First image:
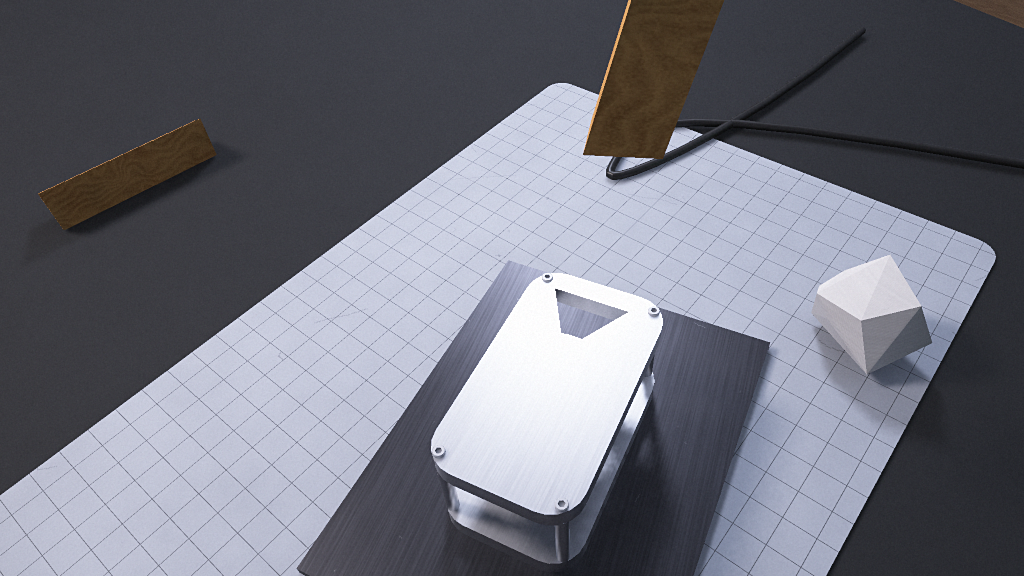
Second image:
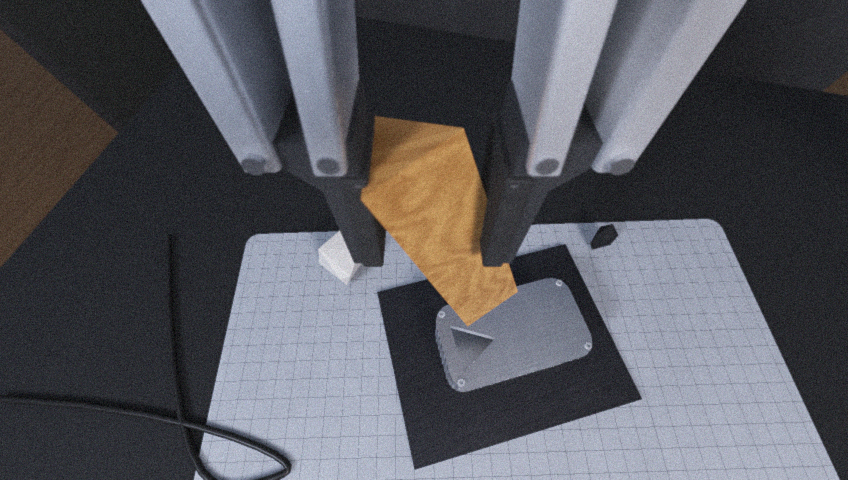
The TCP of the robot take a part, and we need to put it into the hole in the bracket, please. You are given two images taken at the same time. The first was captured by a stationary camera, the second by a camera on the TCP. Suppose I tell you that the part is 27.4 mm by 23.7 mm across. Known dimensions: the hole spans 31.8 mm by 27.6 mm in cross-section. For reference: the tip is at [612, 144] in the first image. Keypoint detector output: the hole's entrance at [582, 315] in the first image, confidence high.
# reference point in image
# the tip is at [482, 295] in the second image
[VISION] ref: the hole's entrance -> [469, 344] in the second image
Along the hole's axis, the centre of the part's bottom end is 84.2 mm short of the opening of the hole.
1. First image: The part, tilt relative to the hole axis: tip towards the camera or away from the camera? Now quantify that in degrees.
towards, 13°

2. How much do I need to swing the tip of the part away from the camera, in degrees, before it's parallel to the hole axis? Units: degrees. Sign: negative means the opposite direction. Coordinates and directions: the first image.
+13

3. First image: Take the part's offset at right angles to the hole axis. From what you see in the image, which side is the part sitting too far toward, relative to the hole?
The right

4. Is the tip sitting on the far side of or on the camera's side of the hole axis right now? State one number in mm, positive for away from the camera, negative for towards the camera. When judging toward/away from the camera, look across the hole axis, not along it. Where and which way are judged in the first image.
-3.3

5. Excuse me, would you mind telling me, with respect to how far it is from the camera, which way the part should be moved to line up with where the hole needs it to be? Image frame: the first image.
Farther from the camera

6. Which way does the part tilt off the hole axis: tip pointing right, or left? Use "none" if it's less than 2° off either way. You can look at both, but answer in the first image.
left

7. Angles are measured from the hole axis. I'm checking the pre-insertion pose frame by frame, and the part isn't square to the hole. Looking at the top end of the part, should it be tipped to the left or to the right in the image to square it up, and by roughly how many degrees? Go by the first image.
To the left, about 15°

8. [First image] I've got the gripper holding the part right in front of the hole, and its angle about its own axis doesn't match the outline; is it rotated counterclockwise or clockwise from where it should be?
It's rotated 15° clockwise from where it should be.

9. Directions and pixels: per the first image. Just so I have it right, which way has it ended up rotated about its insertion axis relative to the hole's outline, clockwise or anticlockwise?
Clockwise
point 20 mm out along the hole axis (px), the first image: [582, 281]
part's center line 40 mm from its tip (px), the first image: [657, 10]
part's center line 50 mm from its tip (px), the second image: [453, 243]
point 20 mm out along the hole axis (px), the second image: [473, 339]
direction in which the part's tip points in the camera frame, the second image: [0.34, 0.49, 0.80]
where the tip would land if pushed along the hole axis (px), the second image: [465, 331]
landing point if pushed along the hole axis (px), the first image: [603, 323]

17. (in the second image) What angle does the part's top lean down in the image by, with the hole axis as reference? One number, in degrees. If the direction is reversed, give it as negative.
-5

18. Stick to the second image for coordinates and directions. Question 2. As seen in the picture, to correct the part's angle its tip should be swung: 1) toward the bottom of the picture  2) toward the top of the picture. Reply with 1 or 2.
2
